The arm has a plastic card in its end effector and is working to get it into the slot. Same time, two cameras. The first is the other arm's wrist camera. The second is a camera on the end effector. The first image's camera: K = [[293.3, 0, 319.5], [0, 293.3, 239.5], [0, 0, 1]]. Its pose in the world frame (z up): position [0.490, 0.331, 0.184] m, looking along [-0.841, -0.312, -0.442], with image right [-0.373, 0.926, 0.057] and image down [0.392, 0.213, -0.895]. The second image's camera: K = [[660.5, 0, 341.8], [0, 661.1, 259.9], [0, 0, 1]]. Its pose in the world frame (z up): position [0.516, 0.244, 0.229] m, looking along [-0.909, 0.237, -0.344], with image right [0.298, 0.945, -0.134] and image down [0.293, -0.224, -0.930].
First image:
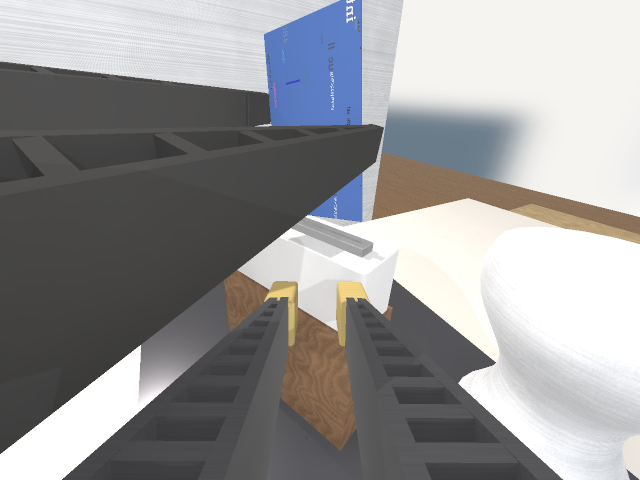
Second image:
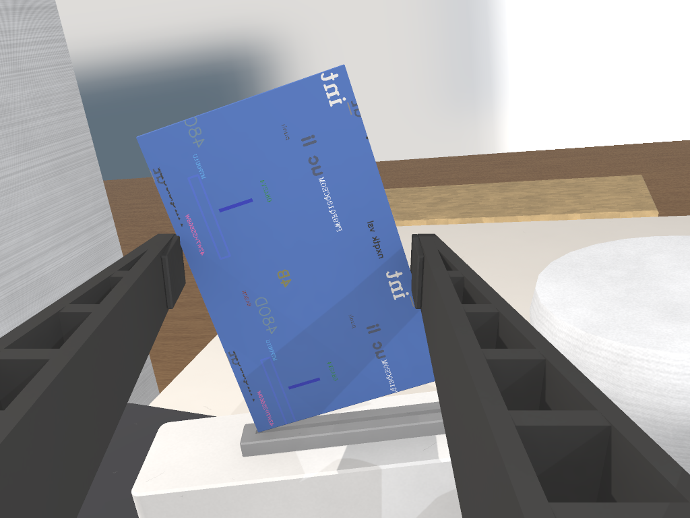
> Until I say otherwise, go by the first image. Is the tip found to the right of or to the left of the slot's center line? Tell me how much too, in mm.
0 mm
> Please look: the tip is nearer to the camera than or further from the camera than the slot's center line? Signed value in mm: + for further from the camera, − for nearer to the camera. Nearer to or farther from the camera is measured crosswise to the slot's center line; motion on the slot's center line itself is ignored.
0
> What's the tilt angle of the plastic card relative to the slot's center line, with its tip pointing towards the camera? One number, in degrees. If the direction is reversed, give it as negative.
+10
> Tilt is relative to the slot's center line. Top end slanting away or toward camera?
away
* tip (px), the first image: (315, 216)
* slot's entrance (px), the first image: (315, 225)
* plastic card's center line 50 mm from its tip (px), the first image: (310, 108)
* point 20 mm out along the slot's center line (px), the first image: (317, 187)
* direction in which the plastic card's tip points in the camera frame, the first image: [0.04, 0.96, 0.28]
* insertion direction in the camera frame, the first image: [-0.06, 0.90, 0.44]
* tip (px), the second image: (350, 405)
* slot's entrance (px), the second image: (352, 420)
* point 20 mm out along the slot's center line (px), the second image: (343, 357)
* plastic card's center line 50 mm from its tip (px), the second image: (288, 238)
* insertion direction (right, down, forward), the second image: [0.13, 0.93, 0.34]
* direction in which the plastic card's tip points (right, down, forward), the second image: [0.32, 0.91, 0.26]
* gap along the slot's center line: 5 mm
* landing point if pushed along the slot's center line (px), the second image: (352, 421)
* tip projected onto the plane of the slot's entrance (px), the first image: (315, 225)
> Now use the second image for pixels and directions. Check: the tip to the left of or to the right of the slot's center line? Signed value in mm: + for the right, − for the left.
0
